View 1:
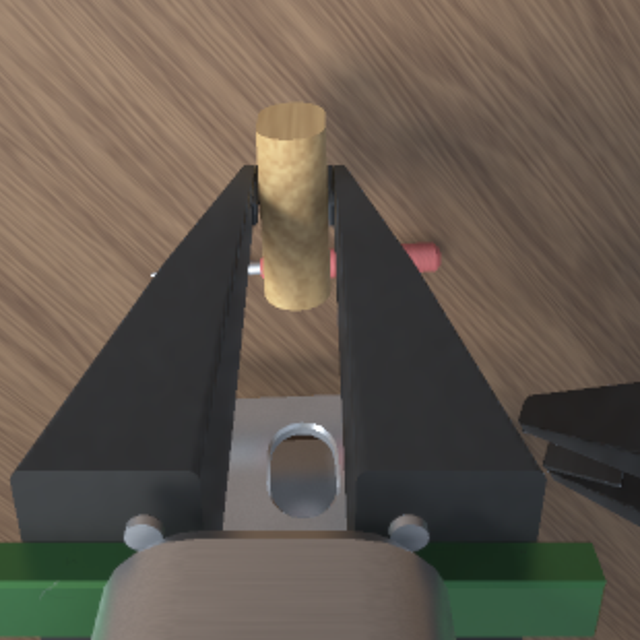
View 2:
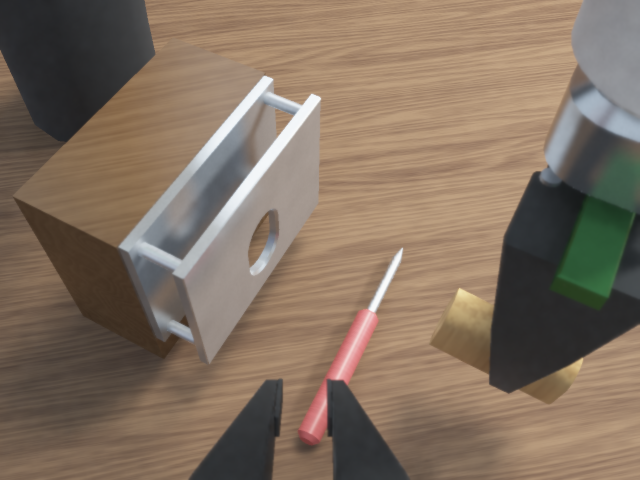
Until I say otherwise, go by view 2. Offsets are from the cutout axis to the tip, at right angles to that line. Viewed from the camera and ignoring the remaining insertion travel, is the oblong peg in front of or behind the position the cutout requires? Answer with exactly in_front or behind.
in_front

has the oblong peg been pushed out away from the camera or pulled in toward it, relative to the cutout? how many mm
pulled in toward the camera, 2.4 mm

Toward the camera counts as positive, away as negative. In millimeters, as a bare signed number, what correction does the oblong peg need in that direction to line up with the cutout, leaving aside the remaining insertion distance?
-2.4

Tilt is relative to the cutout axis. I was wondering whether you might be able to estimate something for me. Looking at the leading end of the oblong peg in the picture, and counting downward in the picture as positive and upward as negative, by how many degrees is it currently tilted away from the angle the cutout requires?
-2°

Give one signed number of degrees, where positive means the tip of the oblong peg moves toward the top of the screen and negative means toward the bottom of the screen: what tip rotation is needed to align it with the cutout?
-2

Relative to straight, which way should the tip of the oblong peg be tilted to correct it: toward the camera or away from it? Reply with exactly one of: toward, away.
away

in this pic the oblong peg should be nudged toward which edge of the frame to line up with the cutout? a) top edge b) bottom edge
b

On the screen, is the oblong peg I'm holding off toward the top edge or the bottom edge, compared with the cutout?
top
